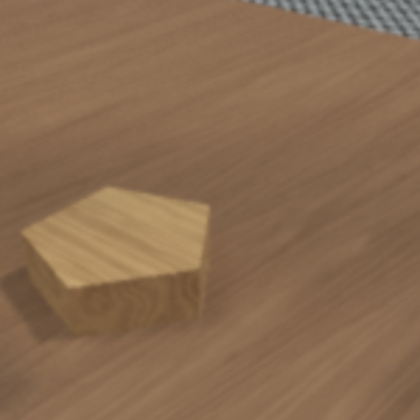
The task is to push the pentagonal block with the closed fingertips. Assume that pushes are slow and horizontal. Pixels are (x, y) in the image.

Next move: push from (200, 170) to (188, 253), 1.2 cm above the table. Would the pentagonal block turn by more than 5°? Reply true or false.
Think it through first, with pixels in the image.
In the image, it goes mostly down.
The center of mass is at (123, 257).
The push's line passes right of the center of mass.
Pushing down, right of the center of mass, turns it clockwise.
Answer: true
